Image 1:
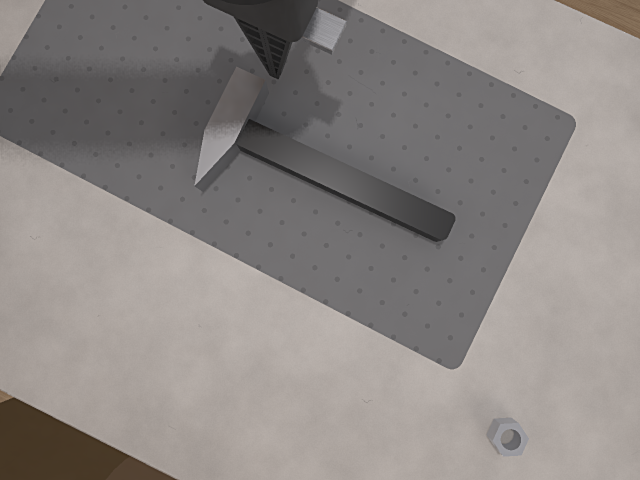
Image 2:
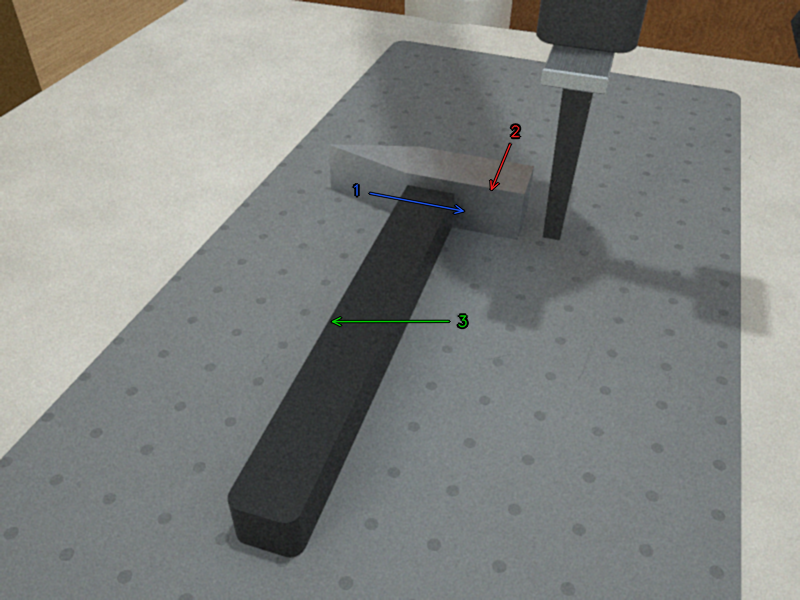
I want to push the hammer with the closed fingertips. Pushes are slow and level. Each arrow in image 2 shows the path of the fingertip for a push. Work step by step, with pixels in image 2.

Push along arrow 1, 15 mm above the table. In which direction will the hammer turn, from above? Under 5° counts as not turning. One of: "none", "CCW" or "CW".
Center of mass: (437, 200)
Path: (369, 193) to (462, 210)
Looking along the push, its line passes 7 mm right of the center of mass.
Pushing on the right turns it counterclockwise.
Answer: CCW
